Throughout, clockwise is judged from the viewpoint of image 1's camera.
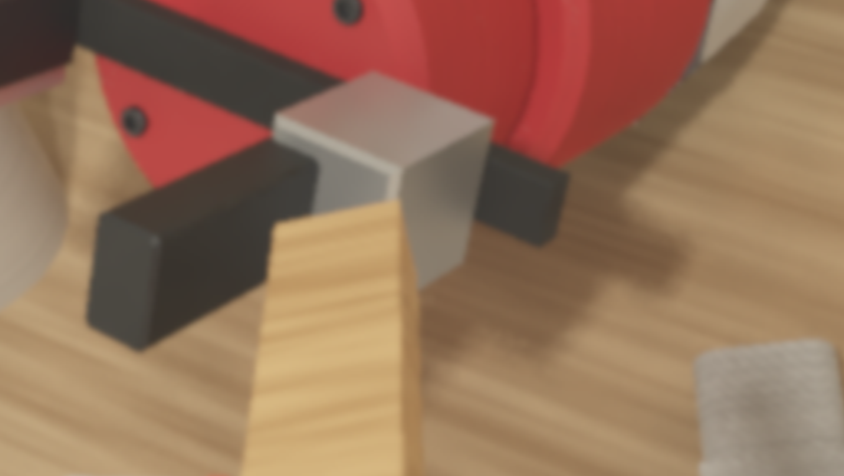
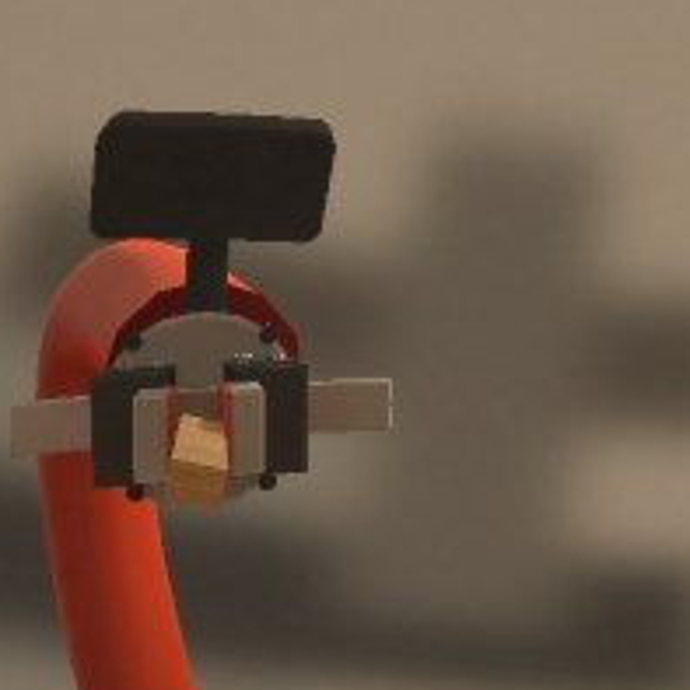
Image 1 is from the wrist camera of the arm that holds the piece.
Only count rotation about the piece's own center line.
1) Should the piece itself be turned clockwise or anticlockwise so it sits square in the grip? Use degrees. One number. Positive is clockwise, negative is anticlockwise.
+15.6
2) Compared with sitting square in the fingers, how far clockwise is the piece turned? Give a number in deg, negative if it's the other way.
-15.6
